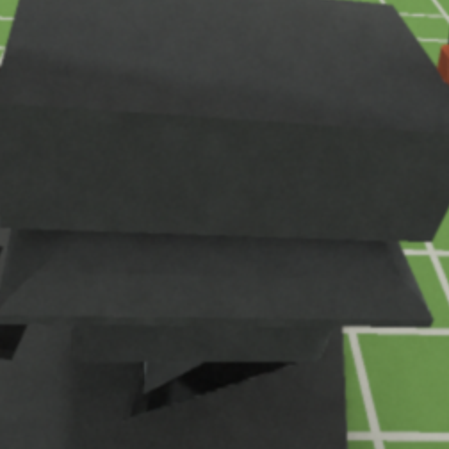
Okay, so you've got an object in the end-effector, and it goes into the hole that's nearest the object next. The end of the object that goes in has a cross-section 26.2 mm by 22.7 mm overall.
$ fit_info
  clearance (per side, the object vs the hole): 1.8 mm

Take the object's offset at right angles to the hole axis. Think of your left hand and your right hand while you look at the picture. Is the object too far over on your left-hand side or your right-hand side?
It's too far over on the left-hand side.

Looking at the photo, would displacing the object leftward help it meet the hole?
No

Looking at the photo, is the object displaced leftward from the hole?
Yes

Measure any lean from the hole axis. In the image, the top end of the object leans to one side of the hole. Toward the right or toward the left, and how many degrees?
Toward the right, 5°

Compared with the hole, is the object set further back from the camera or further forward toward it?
Further back

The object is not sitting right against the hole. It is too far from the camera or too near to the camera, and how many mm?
Too far from the camera, by 0.9 mm.

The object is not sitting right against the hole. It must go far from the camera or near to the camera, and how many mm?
Near to the camera, by 0.9 mm.

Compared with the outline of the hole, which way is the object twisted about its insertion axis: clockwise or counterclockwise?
It's twisted counterclockwise.

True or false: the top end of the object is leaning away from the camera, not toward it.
False
